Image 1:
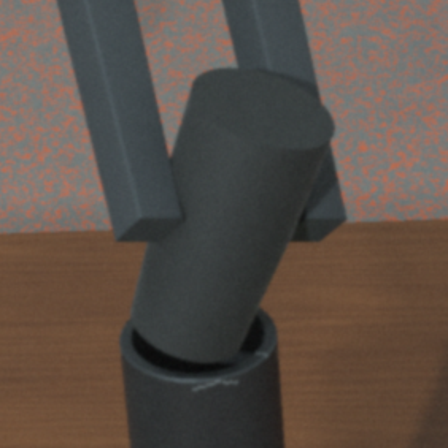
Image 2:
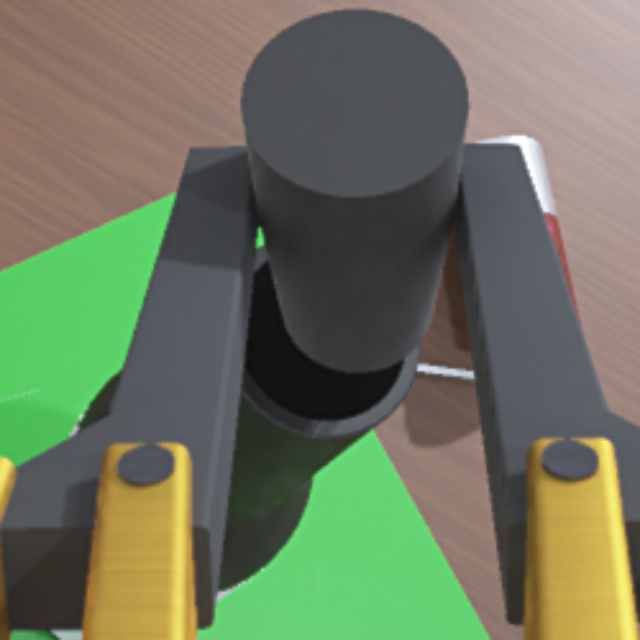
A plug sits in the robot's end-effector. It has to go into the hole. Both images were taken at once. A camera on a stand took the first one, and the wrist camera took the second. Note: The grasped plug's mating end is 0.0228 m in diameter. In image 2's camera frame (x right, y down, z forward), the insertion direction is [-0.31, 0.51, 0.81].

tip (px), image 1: (185, 326)
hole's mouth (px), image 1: (197, 334)
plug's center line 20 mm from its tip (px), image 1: (219, 231)
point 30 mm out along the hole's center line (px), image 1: (185, 186)
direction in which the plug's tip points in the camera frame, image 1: [-0.22, 0.85, 0.47]
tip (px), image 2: (357, 301)
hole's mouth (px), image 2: (322, 330)
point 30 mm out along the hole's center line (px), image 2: (399, 250)
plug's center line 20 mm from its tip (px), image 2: (356, 220)
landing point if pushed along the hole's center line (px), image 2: (347, 311)
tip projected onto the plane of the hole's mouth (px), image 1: (187, 347)
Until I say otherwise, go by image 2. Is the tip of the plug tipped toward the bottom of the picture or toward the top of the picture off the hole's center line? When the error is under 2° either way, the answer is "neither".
down
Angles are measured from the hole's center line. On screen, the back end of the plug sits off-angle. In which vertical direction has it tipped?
Up
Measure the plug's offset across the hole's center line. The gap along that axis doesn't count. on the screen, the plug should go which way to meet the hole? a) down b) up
a
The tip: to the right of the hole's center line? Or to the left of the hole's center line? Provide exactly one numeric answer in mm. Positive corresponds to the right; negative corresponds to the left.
3.3
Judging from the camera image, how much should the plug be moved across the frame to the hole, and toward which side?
3.3 mm toward the left
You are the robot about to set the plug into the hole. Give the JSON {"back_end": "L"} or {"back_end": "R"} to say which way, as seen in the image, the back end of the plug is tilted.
{"back_end": "L"}
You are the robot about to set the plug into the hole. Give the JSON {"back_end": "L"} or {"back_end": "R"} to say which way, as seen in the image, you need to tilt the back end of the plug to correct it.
{"back_end": "R"}
